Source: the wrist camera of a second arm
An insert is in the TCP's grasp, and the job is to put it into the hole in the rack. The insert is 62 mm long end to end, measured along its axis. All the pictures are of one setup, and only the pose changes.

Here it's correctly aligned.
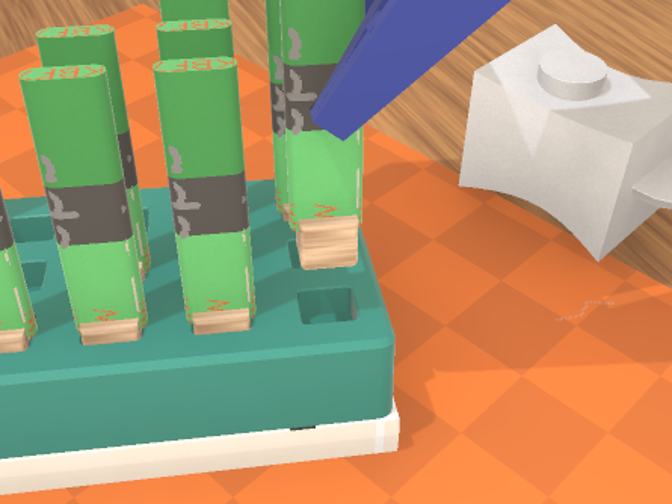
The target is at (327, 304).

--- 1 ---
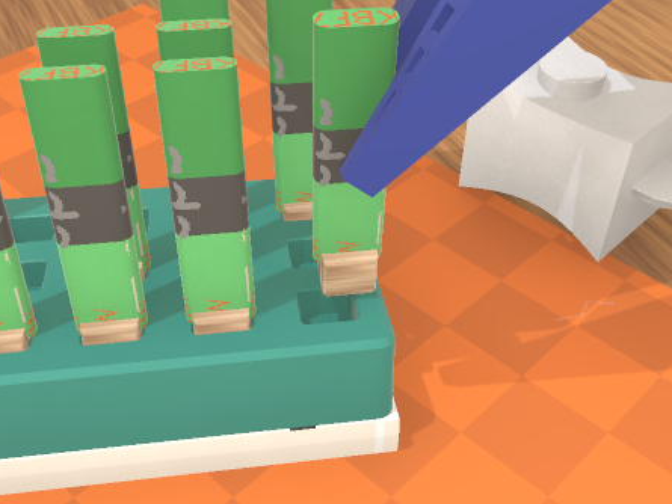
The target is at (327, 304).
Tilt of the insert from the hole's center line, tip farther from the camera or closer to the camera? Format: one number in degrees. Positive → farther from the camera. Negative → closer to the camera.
11
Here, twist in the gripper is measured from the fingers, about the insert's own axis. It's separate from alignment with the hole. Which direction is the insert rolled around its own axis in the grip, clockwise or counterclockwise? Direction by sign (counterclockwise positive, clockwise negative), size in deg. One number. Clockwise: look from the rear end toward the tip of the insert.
0

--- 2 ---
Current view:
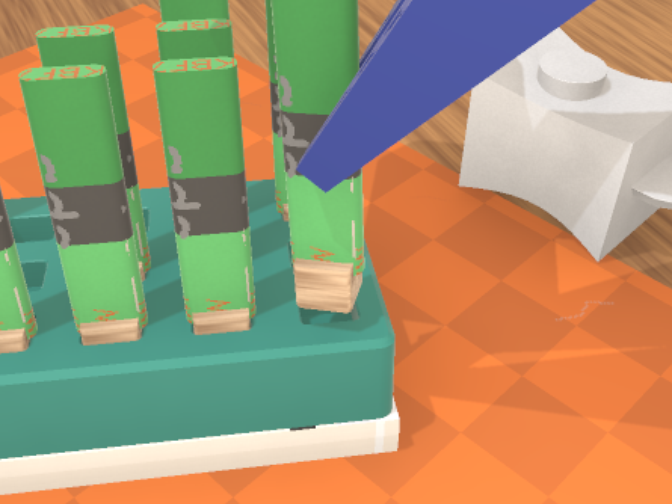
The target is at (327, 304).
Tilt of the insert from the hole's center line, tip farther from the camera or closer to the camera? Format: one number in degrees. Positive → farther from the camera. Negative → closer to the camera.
0
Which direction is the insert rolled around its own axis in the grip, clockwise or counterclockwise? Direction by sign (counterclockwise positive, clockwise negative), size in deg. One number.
-3

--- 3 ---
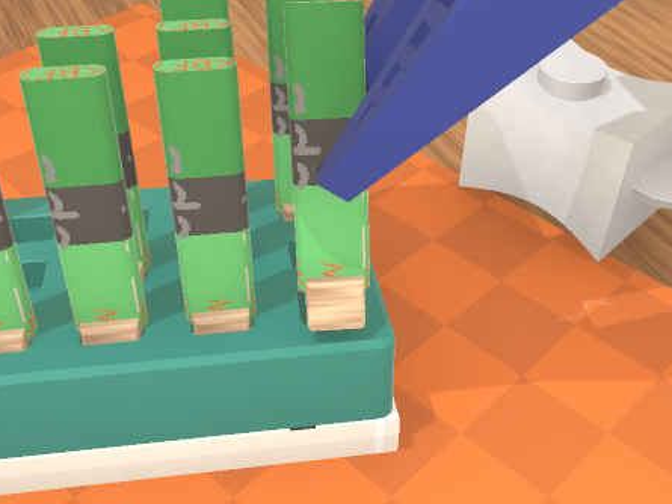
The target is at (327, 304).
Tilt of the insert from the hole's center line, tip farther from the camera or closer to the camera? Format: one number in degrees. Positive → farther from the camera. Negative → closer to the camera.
-15
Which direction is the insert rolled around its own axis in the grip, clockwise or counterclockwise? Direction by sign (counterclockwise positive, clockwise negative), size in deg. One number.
-4

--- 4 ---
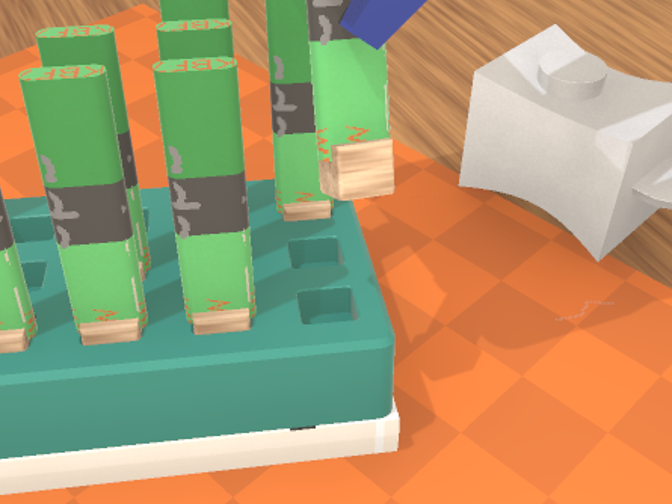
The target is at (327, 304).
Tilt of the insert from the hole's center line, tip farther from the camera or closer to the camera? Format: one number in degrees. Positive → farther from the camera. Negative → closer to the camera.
-18

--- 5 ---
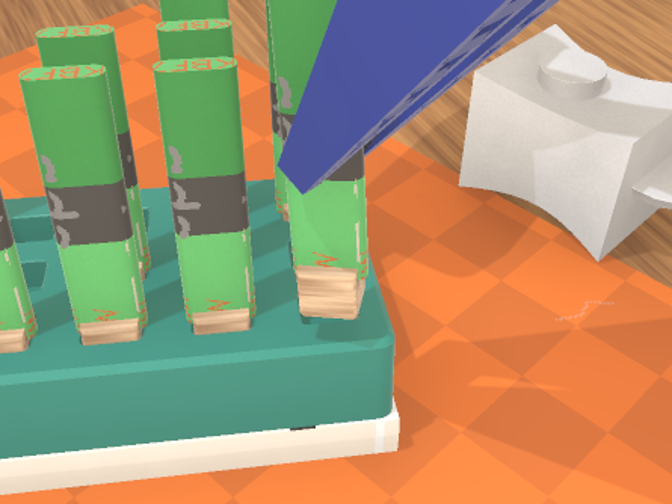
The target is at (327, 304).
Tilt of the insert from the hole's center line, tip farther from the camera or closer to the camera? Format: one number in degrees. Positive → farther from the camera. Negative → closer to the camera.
0
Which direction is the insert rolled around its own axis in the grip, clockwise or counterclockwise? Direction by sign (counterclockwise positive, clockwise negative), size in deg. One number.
26

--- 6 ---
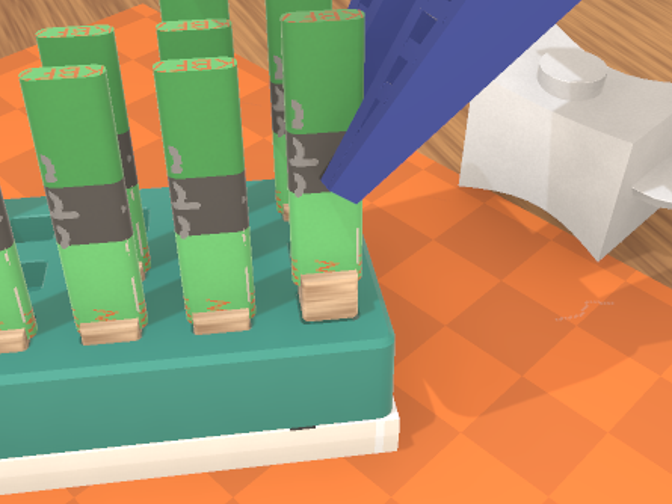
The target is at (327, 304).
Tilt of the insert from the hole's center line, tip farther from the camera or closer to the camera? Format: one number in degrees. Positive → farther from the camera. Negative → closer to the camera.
0
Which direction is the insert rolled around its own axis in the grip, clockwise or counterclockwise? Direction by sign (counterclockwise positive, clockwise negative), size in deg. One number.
-15

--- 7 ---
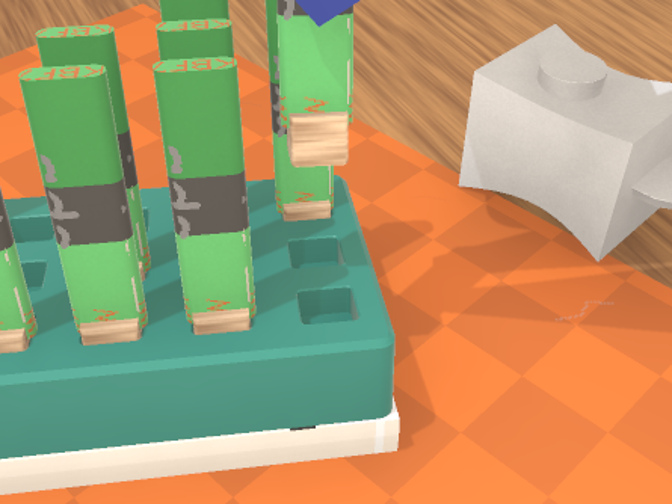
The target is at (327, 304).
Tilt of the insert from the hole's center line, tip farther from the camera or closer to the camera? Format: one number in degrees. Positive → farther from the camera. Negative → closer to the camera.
-8
